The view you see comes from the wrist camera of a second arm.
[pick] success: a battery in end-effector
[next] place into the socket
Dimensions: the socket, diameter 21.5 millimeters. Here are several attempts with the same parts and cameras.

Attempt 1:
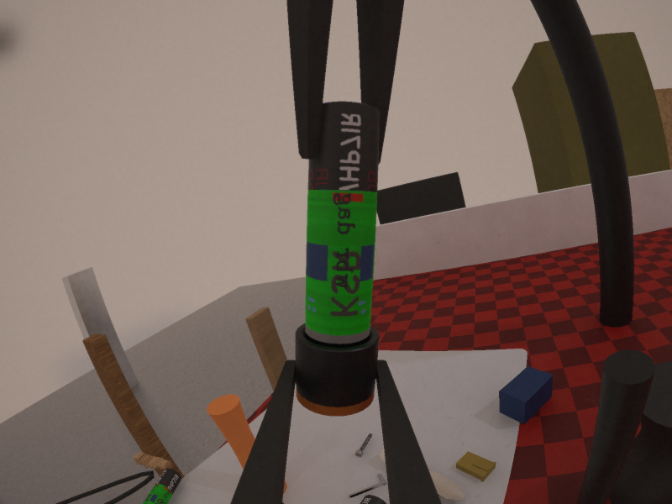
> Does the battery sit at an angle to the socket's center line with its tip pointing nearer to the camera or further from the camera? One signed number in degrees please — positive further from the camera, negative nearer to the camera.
0
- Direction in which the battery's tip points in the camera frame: [-0.03, 0.99, 0.15]

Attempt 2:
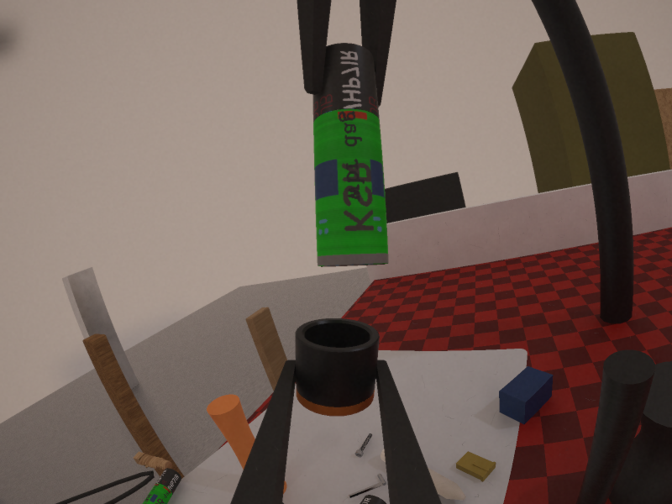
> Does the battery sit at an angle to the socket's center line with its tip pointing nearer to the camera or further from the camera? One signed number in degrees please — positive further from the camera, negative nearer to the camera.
-11
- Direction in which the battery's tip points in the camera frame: [0.04, 1.00, -0.04]

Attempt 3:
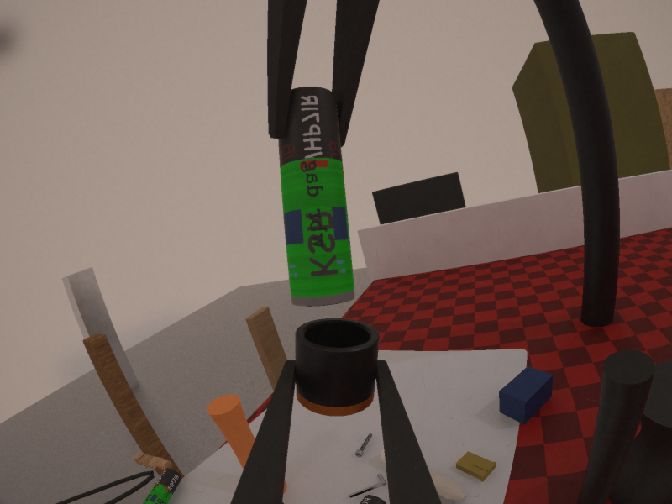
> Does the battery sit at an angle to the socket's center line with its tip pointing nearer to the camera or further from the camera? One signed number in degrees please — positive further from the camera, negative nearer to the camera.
-9
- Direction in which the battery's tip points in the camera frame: [0.09, 1.00, 0.01]

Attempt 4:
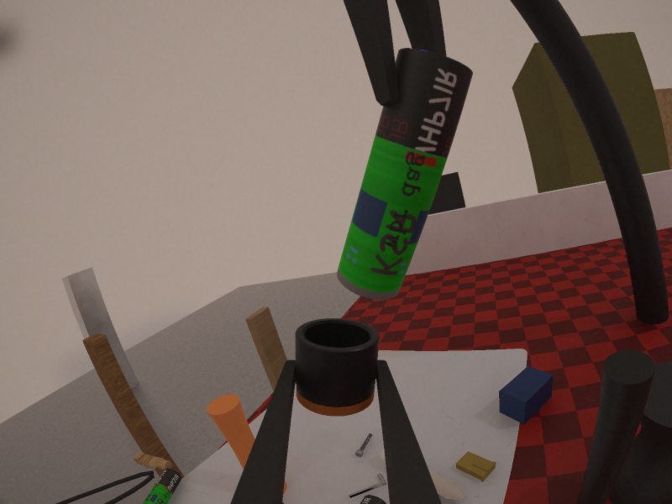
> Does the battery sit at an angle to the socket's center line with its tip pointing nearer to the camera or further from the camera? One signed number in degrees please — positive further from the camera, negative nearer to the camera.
16
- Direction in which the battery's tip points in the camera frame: [-0.24, 0.87, 0.43]

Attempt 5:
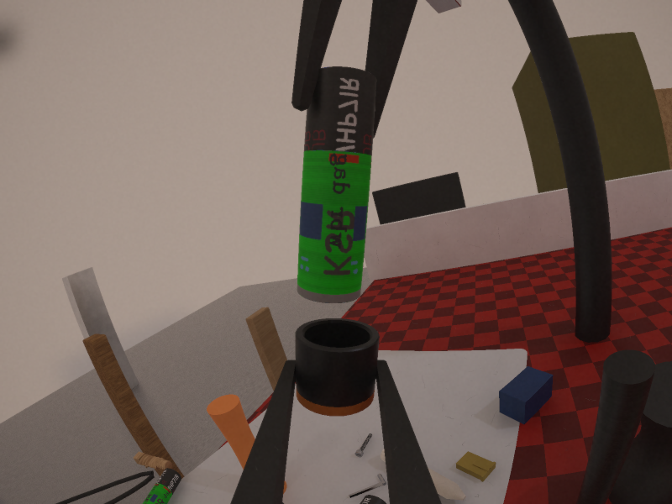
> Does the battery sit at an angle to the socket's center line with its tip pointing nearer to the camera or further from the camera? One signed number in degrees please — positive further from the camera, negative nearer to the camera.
4
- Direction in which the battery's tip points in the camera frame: [-0.07, 0.97, 0.22]

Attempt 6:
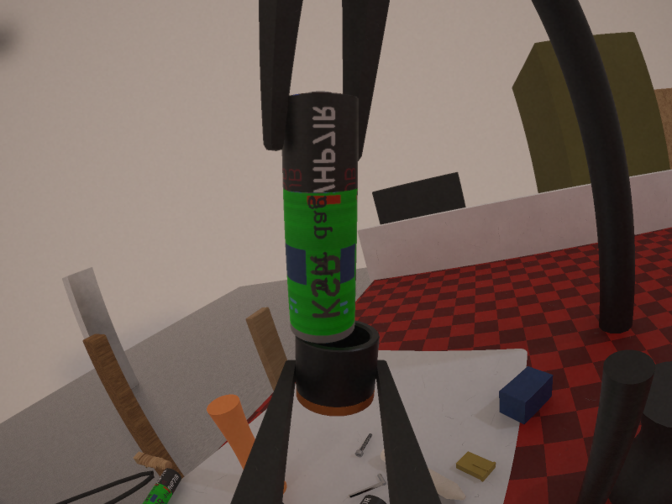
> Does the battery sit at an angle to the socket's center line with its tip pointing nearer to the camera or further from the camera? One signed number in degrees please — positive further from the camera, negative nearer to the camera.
10
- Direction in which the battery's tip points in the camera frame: [0.00, 0.95, 0.32]

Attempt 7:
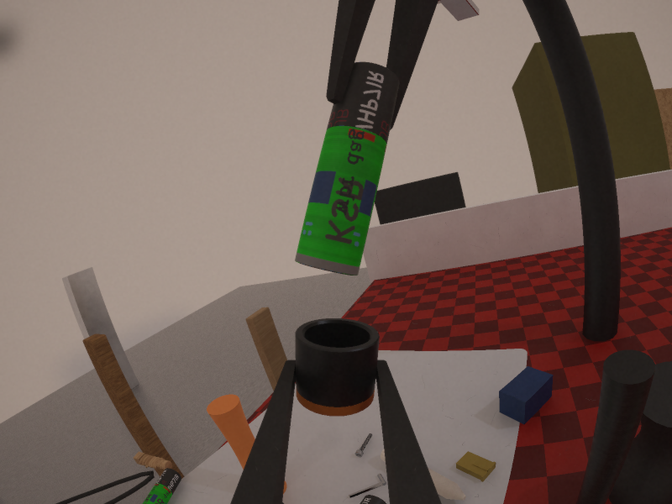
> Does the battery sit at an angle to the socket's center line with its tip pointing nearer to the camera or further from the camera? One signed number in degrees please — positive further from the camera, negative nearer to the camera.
-9
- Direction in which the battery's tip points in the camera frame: [-0.22, 0.97, 0.00]

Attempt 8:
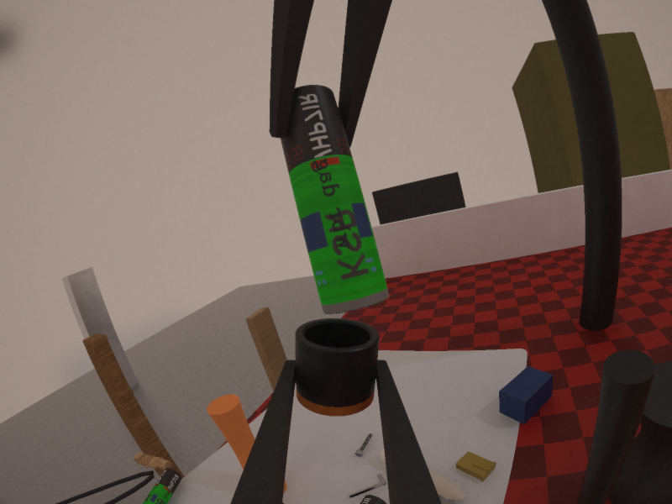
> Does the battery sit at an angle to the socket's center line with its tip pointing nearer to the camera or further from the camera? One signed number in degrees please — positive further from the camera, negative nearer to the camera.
-10
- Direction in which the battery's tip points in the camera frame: [0.25, 0.97, -0.04]
